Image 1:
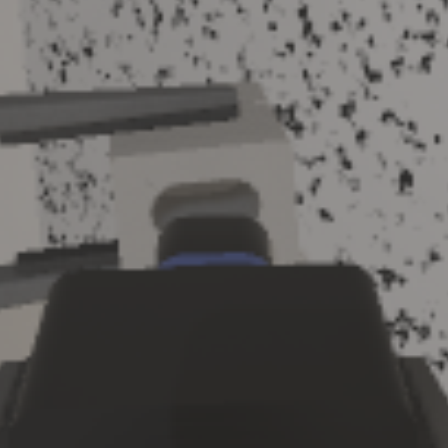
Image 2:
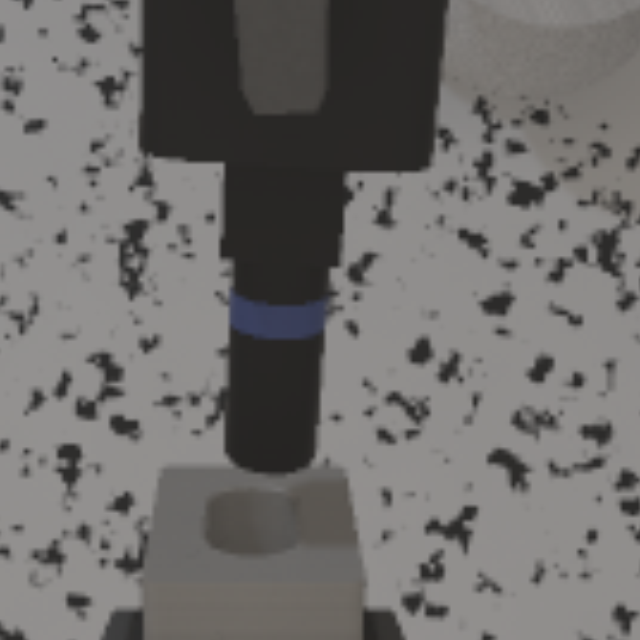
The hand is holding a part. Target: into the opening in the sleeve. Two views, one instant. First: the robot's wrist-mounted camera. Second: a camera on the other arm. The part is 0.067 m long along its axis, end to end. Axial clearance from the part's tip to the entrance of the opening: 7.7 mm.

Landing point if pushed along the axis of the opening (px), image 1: [208, 221]

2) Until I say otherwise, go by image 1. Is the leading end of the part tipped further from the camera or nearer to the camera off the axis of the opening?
Nearer

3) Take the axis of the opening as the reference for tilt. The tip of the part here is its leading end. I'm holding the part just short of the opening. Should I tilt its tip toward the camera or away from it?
Away from the camera.
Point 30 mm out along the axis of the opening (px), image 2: [253, 188]

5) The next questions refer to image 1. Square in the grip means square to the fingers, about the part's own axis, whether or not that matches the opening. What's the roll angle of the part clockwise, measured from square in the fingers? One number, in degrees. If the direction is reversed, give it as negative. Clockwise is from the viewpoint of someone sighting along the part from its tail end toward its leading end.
-1
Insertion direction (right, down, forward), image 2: [0.00, 0.96, 0.27]

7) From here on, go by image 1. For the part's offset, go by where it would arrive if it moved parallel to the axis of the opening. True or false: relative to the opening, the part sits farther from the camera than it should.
True

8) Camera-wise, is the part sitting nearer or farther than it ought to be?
farther
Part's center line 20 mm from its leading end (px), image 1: [213, 312]
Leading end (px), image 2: [271, 437]
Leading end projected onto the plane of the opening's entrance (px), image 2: [270, 517]
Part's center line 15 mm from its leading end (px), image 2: [280, 278]
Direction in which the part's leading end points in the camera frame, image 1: [-0.02, -0.32, 0.95]
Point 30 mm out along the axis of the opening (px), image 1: [228, 299]
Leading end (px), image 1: [213, 241]
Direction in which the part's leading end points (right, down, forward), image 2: [-0.05, 0.93, 0.36]

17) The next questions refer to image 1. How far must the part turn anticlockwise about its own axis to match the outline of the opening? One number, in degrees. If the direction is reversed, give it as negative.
3
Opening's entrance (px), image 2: [253, 517]
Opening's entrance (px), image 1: [206, 210]

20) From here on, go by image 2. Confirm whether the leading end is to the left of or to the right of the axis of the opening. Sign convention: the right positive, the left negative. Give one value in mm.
2

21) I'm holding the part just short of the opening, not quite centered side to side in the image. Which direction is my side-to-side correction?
Leftward.
